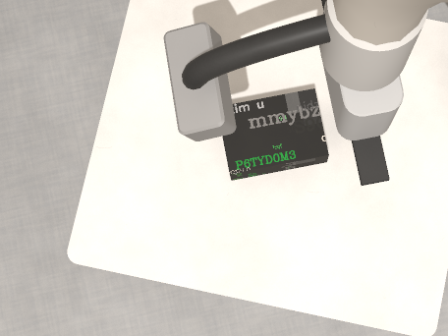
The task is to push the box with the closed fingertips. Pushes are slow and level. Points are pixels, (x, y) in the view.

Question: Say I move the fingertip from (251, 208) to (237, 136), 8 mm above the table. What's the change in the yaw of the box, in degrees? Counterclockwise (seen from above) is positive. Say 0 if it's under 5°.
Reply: -41
